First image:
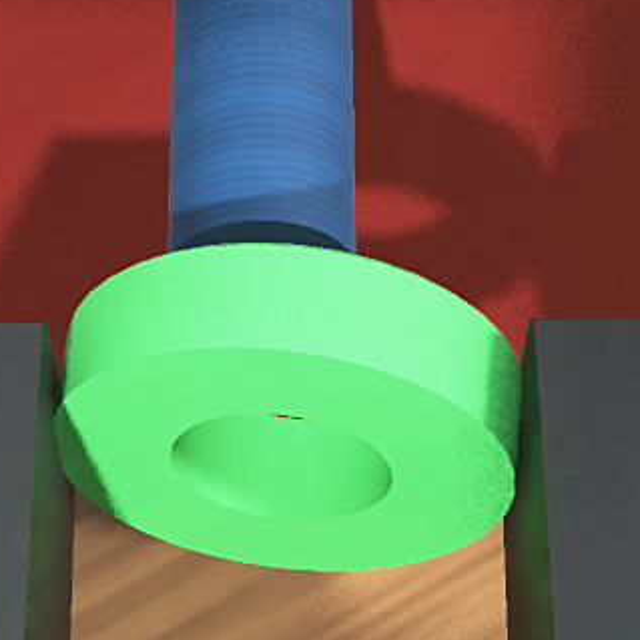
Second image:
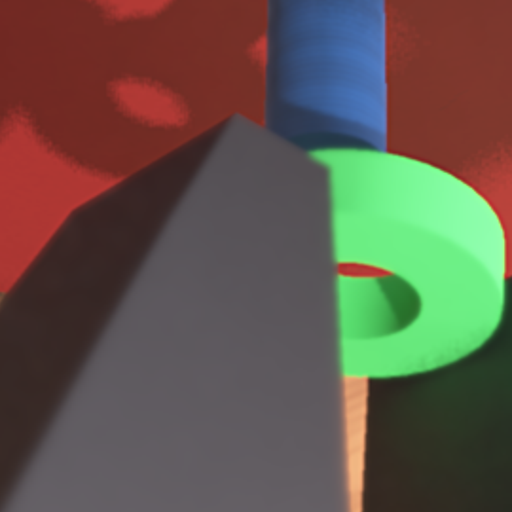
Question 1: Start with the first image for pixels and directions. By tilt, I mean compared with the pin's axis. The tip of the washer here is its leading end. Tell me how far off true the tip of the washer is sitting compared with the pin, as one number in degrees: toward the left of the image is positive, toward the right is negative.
-7°
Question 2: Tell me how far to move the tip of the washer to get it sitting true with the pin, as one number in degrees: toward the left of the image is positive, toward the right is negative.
7°
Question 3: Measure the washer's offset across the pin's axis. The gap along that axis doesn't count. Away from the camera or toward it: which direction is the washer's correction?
Away from the camera.
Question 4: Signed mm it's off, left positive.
-1.2 mm
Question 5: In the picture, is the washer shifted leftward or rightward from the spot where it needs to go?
It's shifted rightward.
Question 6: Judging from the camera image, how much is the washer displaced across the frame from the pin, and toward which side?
1.2 mm toward the right
